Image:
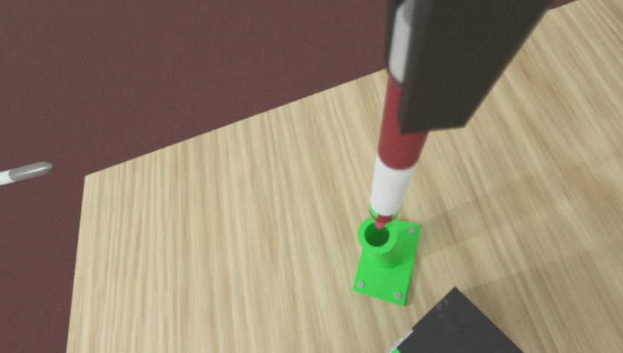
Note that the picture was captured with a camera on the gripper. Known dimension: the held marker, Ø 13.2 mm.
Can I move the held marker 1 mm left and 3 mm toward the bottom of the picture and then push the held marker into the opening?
Not yet. Tilt the held marker's tail end 11.1 degrees left and 2.9 degrees toward the bottom of the picture, pivoting on its leading end. Then make that move, and guide it straight in.
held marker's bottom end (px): (378, 229)
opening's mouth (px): (376, 234)
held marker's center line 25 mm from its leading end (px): (382, 214)
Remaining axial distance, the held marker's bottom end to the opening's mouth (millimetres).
Unclear from nearly end-on: probably 0 to 5 mm. A look from the side would help.
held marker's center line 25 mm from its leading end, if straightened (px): (372, 217)
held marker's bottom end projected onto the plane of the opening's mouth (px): (378, 229)
